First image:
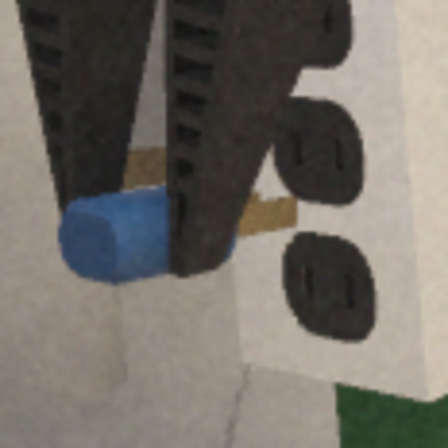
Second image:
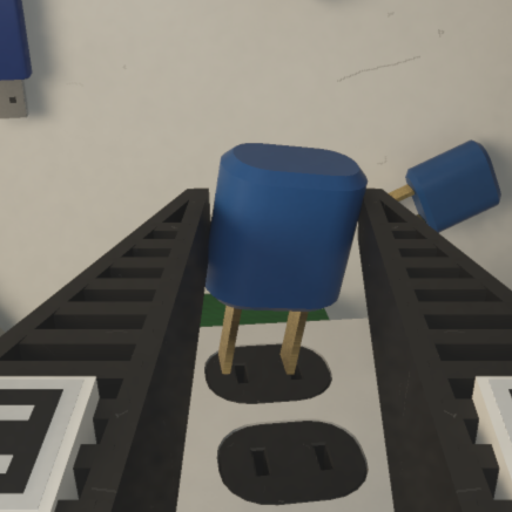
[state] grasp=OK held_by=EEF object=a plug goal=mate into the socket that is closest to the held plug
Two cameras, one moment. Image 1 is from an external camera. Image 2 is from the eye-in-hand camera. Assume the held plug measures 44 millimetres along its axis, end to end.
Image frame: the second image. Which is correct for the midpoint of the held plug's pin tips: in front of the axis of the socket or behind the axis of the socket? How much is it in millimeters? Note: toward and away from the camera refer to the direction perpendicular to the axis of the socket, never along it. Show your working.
The second image: tip at x=255, y=365, socket at x=292, y=458
The first image: tip at x=278, y=207, socket at x=316, y=151
Let g be the gap along the axis, d the offset away from the second image's camera, and s the offset to the right in the second image
s ≈ -8.2 mm
In the second image it looks 17.0 mm out along the axis: 0.75 g + 0.66 d + 0.02 s = 17.0
In the first image it looks 8.8 mm across the axis (down is positive): 0.89 d - 0.46 s = 8.8
Solving: g = 17.9 mm, d = 5.6 mm
So: 5.6 mm behind
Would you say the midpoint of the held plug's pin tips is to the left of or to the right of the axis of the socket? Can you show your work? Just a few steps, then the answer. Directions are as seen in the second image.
Tip at x=255, y=365, socket at x=292, y=458
Gap along the axis ≈ 17.9 mm
Pushed straight in, it lands at x=252, y=437
Its miss has a component of 40.5 px to the left
Scale that way ≈ 4.93 px/mm
Offset = 40.5 / 4.93 = 8.2 mm
So: left
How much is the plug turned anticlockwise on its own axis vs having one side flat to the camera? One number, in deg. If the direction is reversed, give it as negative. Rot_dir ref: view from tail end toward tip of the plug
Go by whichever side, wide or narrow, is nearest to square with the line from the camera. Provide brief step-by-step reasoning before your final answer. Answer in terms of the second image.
Across its tip, its midline runs from x=219, y=364 to x=290, y=365
Square to the camera, that would run from x=220, y=358 to x=290, y=372
So it's rolled about 17° anticlockwise
So: 17
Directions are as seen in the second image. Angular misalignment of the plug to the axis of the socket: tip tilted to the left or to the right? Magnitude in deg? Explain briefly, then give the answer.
Tip at x=255, y=365
30 mm back along its center line: x=282, y=232
If it were straight, that would be at x=260, y=226
The difference has a component of 21.8 px to the right
At about 5.58 px/mm, that's 21.8 / 5.58 = 3.9 mm
Its tail end leans asin(3.9 / 30) = 7° that way, so its tip points to the left
So: 7° left
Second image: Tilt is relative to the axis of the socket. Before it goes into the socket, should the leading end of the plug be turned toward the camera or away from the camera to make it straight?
toward
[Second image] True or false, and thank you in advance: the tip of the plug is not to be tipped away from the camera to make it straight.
True
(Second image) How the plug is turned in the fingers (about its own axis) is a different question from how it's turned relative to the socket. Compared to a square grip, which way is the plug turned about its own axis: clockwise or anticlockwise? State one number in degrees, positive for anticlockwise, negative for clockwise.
12
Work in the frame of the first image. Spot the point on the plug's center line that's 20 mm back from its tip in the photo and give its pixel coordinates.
x=195, y=223
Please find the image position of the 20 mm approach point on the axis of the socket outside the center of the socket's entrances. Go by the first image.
x=245, y=173
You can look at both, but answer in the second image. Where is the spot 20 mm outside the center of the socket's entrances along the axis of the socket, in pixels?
x=297, y=375
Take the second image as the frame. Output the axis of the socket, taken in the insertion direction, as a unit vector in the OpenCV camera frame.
[-0.05, 0.91, 0.41]
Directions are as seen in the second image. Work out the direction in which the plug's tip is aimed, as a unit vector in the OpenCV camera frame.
[-0.18, 0.87, 0.45]
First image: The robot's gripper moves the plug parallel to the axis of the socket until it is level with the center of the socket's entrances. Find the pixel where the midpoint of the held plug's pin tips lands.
x=341, y=187
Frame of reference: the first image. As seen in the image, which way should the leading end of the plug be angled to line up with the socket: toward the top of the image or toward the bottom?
top
